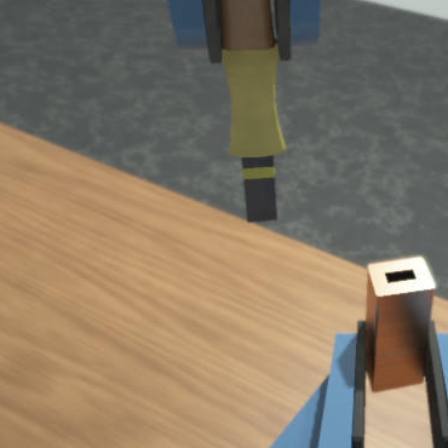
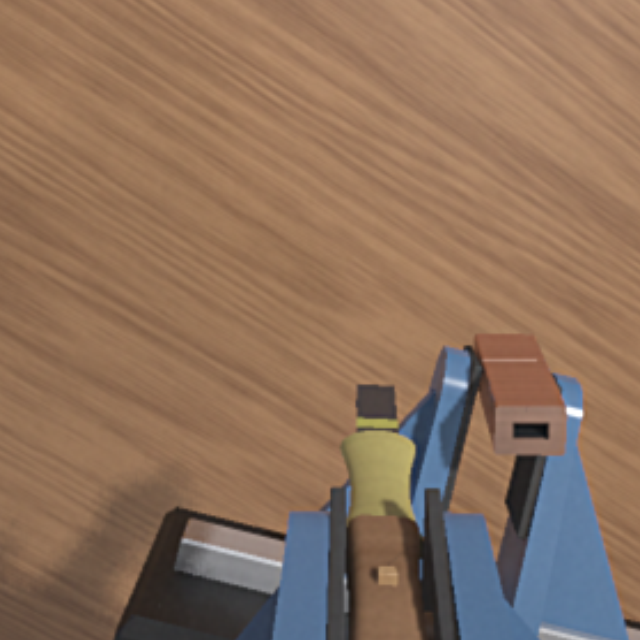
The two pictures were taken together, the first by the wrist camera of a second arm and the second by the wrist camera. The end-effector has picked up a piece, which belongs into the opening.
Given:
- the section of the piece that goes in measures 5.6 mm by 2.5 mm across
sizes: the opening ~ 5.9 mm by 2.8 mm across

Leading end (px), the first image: (262, 217)
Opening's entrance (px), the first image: (400, 275)
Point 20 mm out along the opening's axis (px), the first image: (407, 190)
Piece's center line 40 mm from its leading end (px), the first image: (246, 16)
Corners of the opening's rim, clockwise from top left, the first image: (384, 272), (413, 268), (417, 279), (387, 283)
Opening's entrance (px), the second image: (530, 430)
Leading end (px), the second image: (375, 392)
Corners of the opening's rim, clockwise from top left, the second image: (512, 422), (549, 422), (548, 439), (512, 438)
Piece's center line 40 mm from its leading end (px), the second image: (383, 573)
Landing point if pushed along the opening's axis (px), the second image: (373, 364)
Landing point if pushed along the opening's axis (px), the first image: (265, 254)
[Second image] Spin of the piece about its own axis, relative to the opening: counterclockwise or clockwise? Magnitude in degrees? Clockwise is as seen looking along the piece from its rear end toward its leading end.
Clockwise, 2.2°
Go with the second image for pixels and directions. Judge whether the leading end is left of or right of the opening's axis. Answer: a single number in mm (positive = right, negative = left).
-22.3
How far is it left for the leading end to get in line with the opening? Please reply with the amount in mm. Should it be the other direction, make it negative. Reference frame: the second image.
-22.3
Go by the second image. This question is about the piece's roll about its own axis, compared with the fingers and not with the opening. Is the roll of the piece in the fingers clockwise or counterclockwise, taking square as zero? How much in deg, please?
Clockwise, 2.2°
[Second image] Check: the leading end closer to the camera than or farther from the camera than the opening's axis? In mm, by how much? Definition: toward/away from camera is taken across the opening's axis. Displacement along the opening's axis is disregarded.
Closer, 16.3 mm
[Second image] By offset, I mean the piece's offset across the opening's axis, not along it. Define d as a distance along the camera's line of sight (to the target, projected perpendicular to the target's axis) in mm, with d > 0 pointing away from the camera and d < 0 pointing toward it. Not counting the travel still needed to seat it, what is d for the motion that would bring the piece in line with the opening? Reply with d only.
16.3
